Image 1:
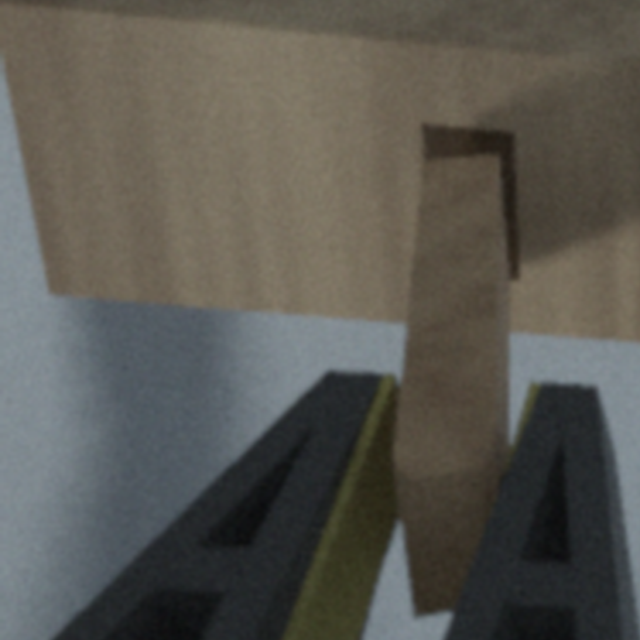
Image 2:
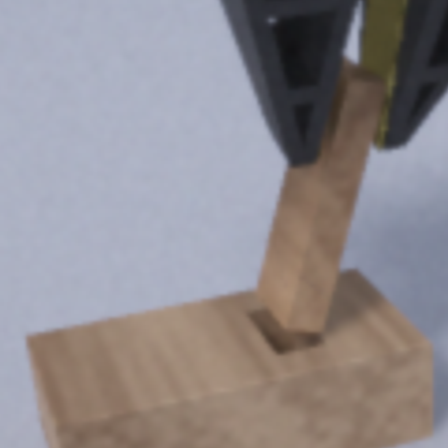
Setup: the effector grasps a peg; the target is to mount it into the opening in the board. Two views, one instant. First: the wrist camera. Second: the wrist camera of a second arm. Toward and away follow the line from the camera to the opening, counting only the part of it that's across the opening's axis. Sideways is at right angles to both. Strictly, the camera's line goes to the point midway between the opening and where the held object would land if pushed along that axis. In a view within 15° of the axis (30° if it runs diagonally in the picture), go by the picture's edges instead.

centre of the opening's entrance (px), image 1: [472, 204]
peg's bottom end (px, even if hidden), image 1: [467, 219]
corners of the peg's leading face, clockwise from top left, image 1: [434, 163], [488, 159], [498, 273], [446, 278]
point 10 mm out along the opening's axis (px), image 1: [423, 275]
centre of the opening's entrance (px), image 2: [284, 327]
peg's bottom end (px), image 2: [286, 316]
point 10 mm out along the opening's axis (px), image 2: [280, 260]
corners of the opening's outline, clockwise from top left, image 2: [245, 312], [292, 302], [326, 344], [276, 355]
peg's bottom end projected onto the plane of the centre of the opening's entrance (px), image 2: [287, 328]
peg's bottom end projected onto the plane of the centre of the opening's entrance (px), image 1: [475, 207]
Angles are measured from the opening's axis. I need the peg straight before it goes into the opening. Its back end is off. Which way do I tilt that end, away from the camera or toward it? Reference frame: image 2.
Toward the camera.
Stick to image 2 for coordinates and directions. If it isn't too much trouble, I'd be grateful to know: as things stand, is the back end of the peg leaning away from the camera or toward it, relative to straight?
Away
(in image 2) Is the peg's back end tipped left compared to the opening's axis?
no
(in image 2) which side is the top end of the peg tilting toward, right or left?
right
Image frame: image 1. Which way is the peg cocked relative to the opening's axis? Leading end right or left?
left
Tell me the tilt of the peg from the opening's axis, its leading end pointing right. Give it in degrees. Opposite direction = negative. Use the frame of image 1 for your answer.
-15
